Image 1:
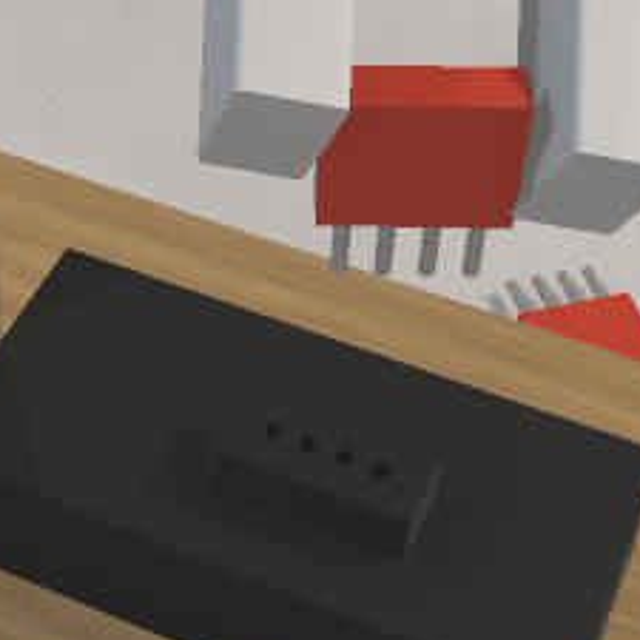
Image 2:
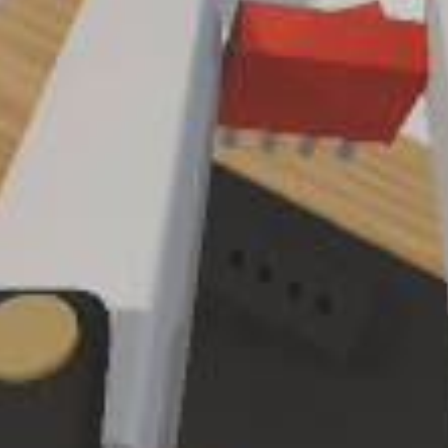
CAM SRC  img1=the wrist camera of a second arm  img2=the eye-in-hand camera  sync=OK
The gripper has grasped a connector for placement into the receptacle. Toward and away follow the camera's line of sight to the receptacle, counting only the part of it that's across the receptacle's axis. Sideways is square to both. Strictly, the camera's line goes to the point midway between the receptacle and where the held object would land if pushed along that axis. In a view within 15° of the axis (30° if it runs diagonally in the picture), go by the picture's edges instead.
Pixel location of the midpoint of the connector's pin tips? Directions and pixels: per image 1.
[404, 270]
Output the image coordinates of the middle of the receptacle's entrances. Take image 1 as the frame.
[326, 449]
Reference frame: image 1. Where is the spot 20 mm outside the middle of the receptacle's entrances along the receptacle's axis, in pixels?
[340, 298]
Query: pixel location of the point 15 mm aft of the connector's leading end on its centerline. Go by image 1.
[421, 130]
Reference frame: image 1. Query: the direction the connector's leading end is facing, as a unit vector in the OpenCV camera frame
[0.02, 0.73, 0.68]
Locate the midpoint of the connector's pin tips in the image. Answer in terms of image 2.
[286, 148]
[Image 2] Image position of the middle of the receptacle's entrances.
[281, 281]
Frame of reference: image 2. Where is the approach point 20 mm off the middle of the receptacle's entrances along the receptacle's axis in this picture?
[322, 206]
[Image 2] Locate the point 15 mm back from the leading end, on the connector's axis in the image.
[324, 64]
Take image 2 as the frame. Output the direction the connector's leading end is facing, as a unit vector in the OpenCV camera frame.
[-0.21, 0.54, 0.81]
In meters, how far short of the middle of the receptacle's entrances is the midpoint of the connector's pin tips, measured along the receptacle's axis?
0.0261 m
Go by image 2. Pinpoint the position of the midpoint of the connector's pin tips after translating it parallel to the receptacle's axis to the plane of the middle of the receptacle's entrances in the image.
[239, 254]
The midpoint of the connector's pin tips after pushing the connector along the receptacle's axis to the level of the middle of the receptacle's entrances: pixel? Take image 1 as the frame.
[379, 473]
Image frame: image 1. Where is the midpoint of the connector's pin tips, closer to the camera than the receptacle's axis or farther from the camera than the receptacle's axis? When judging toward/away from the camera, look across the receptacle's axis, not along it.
Closer
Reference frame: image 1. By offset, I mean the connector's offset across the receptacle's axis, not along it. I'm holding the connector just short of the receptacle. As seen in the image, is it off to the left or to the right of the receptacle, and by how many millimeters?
To the right, 4.9 mm
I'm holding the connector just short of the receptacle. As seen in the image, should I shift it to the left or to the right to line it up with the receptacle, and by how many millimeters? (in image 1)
To the left, 4.9 mm
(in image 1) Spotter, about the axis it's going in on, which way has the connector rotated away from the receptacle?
Counterclockwise
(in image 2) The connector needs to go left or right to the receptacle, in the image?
Right
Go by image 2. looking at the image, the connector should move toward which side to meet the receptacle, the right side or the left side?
the right side
